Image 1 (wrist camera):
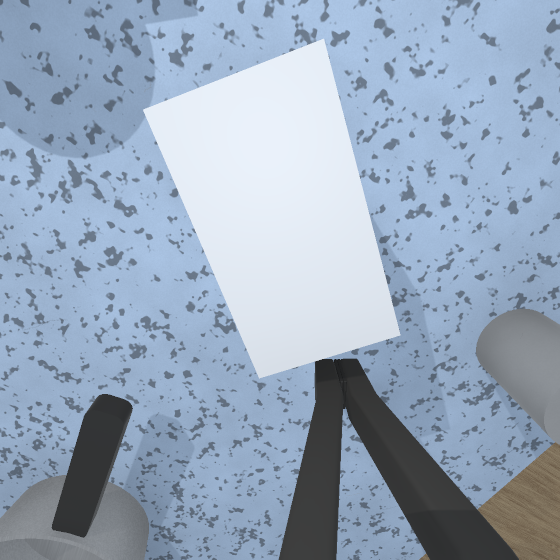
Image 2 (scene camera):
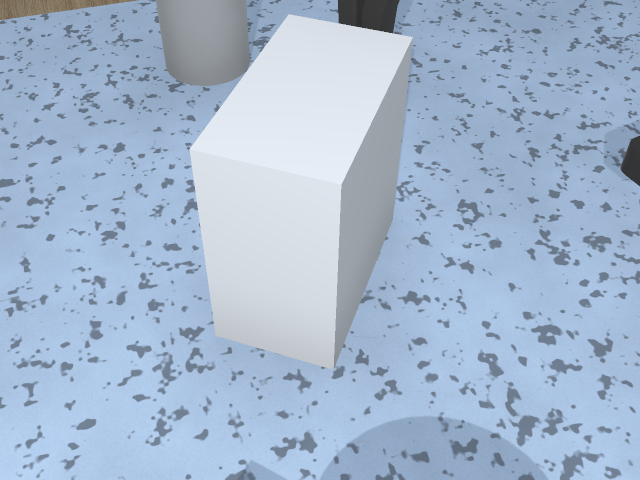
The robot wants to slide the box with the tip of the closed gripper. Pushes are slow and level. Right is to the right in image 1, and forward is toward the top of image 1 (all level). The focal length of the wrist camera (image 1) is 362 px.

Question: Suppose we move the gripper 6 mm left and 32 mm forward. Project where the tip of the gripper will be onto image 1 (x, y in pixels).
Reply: (325, 305)

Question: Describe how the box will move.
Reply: It slides along with almost no turn.

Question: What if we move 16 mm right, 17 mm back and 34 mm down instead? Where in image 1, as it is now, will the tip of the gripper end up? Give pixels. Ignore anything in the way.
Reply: (354, 362)

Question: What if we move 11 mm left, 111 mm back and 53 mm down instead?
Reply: (298, 464)

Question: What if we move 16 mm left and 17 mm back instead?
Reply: (299, 404)

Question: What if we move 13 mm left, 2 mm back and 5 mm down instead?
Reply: (305, 368)

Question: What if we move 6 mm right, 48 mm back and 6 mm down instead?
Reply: (341, 445)

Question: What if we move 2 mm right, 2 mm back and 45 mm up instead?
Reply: (363, 454)

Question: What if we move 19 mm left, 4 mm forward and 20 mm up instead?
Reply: (295, 394)
